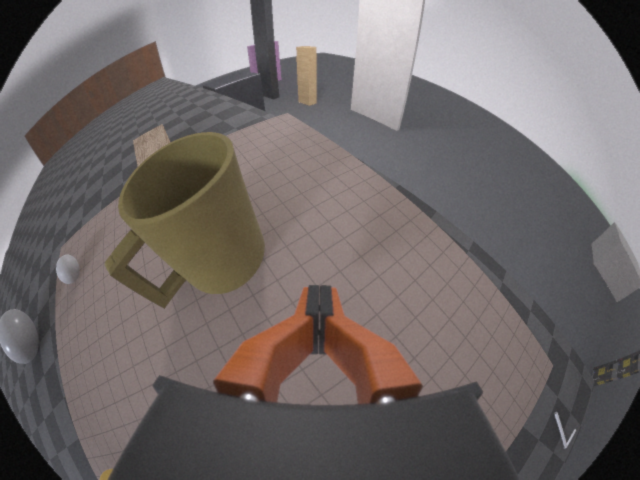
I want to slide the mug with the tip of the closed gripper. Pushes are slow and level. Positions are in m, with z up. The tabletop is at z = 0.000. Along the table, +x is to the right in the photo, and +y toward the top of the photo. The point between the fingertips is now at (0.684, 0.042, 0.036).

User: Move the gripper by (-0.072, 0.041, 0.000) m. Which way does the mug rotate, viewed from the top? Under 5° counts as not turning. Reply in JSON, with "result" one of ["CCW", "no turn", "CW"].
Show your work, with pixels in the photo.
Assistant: The push goes from (319, 304) to (213, 241).
In the photo, it goes mostly left.
The center of mass is at (197, 230).
The push's line passes through the center of mass.
Pushing left, through the center of mass, slides it with almost no turn.
Answer: {"result": "no turn"}

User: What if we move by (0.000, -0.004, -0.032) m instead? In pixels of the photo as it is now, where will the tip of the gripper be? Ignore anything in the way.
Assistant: (319, 322)

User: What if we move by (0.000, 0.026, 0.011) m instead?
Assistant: (319, 252)

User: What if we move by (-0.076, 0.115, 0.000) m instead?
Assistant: (234, 169)

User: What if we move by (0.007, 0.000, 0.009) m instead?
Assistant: (334, 300)

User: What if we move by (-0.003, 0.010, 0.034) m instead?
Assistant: (313, 258)

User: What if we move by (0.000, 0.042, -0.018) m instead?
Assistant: (319, 254)

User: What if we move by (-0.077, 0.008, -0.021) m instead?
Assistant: (208, 296)

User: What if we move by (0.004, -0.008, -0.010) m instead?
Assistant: (326, 322)
